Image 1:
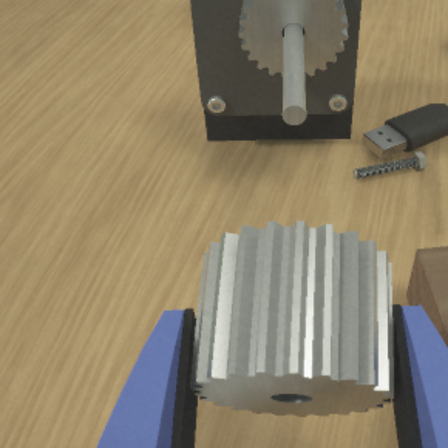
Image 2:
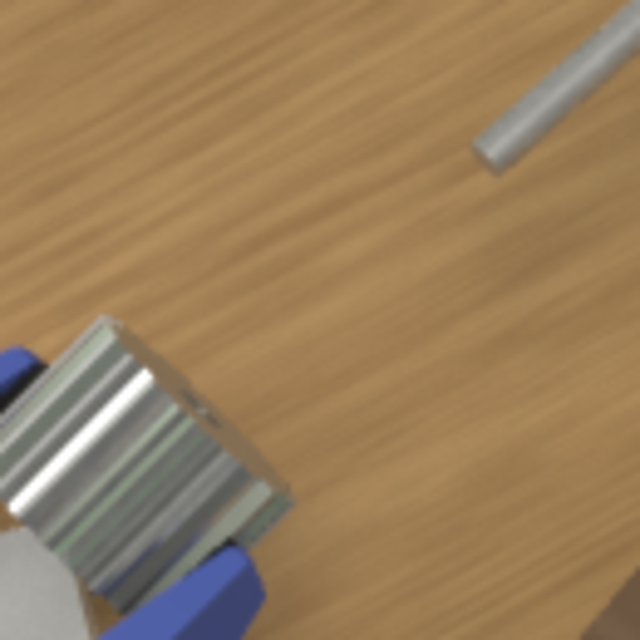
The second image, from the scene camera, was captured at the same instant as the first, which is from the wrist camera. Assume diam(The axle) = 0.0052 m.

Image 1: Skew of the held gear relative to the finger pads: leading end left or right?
right
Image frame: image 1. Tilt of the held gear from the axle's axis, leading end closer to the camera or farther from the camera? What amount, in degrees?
15 degrees closer
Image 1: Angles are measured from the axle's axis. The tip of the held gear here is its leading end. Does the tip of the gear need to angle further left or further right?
Further left
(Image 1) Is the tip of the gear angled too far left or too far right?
Too far right
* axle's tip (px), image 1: [294, 115]
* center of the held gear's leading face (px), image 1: [297, 267]
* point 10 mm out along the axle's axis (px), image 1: [294, 143]
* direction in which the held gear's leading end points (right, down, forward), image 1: [0.02, -0.92, 0.40]
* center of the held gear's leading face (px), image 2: [201, 409]
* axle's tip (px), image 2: [484, 160]
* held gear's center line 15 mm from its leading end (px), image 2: [106, 504]
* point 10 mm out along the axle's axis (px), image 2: [420, 217]
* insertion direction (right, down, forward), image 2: [0.69, -0.68, 0.25]
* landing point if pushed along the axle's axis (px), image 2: [483, 157]
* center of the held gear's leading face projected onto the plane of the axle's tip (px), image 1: [294, 112]
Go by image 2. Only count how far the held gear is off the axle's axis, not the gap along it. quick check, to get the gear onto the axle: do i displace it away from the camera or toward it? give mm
away from the camera, 0.7 mm
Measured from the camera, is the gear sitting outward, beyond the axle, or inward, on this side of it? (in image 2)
Inward
